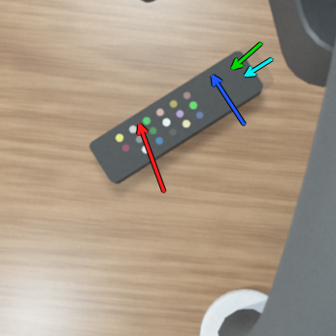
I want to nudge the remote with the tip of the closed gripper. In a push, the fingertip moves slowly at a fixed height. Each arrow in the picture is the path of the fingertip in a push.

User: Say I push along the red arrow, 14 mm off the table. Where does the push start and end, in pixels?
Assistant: From [163, 191] to [139, 125]

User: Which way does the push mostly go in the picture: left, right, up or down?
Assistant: up

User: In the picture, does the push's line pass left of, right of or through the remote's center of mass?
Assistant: Left of it

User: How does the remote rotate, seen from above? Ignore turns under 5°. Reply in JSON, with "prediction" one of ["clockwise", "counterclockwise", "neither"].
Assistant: {"prediction": "clockwise"}
